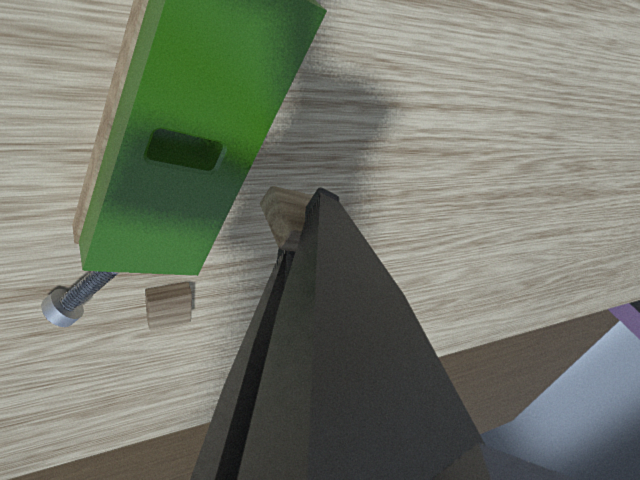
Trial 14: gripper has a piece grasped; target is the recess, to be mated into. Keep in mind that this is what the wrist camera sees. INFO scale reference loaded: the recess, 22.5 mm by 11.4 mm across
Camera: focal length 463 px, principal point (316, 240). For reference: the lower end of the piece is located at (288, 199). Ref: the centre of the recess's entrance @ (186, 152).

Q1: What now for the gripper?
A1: Swing the piece's tail end 3.1 degrees right and 3.1 degrees towards the camera, pivoting on its leading end. Turn it 2.4 degrees counterclockwise, as seen from its tail end. Shift the piece 22.9 mm left and 28.6 mm towards the camera. Then slide it straight in.
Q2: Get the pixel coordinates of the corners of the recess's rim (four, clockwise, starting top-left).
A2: (156, 128), (225, 145), (213, 173), (145, 160)
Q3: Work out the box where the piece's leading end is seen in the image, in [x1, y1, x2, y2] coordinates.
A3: [259, 185, 315, 211]
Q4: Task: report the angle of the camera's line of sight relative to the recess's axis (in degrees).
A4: 35.5 degrees
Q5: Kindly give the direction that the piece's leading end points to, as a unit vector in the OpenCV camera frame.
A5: [-0.37, -0.73, 0.58]
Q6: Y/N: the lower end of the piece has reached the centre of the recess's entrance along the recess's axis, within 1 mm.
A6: No
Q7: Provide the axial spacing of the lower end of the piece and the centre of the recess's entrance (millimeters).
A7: 10.0 mm
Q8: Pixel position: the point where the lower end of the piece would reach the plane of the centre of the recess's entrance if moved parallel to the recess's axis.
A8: (278, 182)
